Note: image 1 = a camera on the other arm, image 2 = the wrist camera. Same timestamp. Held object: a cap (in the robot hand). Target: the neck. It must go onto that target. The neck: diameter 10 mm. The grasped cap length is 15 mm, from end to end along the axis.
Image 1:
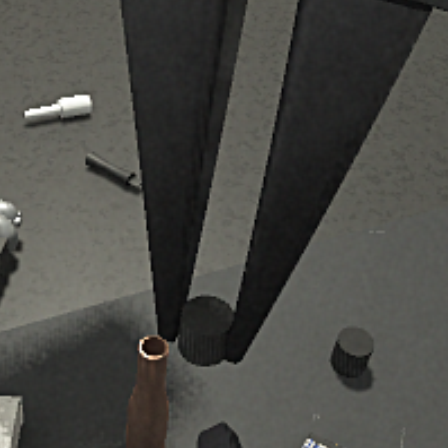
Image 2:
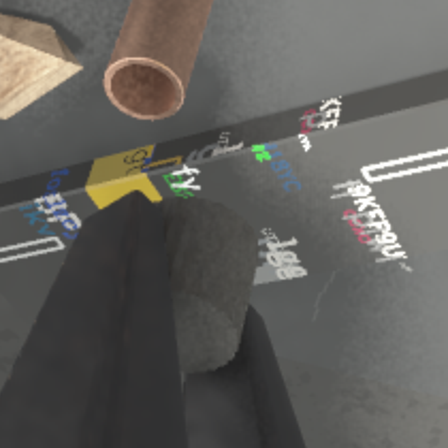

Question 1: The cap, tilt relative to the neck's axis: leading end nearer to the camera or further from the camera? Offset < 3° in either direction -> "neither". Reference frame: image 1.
neither
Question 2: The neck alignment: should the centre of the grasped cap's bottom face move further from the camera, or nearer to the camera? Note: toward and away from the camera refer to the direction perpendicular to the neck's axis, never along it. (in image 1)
Further
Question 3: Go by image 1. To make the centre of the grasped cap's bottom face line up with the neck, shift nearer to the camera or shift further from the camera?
Further
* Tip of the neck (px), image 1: (153, 346)
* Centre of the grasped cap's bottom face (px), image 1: (203, 346)
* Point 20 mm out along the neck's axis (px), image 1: (157, 305)
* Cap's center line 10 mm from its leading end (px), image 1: (206, 325)
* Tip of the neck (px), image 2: (143, 90)
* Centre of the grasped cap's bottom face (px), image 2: (196, 240)
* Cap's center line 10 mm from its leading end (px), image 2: (179, 302)
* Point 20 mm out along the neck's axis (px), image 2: (104, 209)
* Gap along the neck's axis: 10.3 mm
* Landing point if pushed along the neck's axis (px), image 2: (211, 182)
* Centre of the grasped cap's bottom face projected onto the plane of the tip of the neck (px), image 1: (200, 366)
